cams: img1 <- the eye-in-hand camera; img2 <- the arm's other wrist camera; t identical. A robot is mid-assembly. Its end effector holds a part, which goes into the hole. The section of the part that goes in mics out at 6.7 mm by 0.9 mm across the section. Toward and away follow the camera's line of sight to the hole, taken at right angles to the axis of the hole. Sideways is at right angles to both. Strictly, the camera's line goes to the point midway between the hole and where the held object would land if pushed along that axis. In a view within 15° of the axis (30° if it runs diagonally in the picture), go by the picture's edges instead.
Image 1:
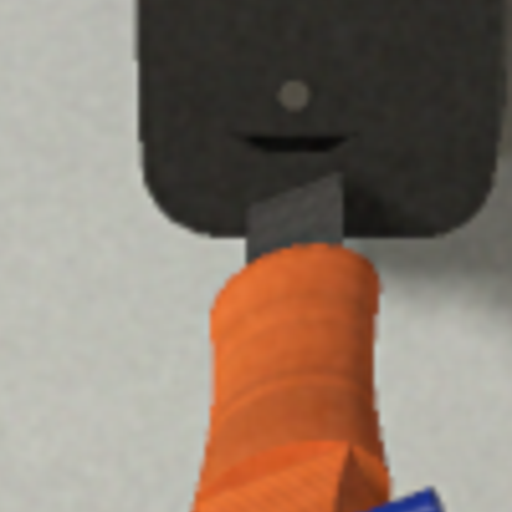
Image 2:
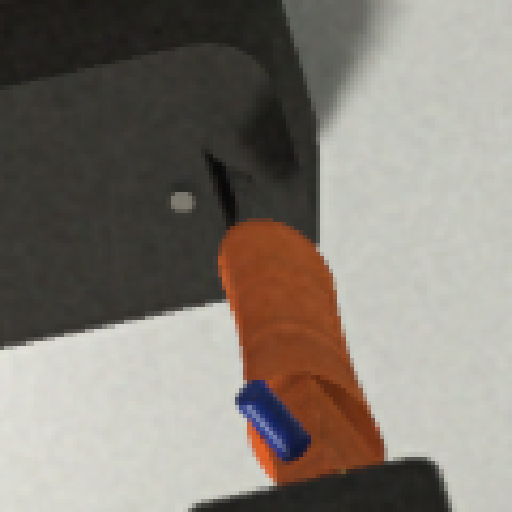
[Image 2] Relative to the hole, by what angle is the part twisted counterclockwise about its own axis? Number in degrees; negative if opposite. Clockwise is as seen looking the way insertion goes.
20.6

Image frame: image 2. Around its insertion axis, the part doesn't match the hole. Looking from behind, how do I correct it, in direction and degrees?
Clockwise by 20.6°

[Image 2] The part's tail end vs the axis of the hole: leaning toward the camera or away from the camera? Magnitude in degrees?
toward, 9.4°

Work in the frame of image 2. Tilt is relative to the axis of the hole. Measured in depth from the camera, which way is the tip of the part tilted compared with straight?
Away from the camera

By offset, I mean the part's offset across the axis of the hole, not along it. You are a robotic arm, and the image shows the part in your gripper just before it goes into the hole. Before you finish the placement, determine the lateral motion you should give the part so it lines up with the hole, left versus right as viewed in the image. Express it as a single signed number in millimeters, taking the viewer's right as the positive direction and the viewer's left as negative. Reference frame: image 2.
-3 mm

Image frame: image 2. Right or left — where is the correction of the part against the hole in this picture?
Left

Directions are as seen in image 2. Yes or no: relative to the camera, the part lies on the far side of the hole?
No

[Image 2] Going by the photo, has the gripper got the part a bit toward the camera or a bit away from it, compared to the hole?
A bit toward the camera, 1 mm.

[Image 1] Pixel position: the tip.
(297, 194)

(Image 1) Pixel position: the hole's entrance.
(296, 146)

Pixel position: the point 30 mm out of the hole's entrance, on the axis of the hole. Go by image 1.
(223, 278)

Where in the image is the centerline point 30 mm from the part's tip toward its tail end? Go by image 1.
(292, 424)

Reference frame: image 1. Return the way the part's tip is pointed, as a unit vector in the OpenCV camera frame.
[-0.05, -0.26, 0.96]

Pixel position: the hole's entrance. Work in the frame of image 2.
(224, 189)

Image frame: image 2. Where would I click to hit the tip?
(256, 192)

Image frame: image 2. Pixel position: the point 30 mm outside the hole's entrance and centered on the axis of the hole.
(204, 427)

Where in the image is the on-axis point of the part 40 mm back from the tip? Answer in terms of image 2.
(320, 455)

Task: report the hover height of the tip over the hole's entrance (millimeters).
2 mm

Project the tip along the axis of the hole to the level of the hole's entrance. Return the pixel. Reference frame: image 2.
(257, 179)

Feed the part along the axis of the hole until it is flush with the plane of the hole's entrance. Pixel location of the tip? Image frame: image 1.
(301, 187)
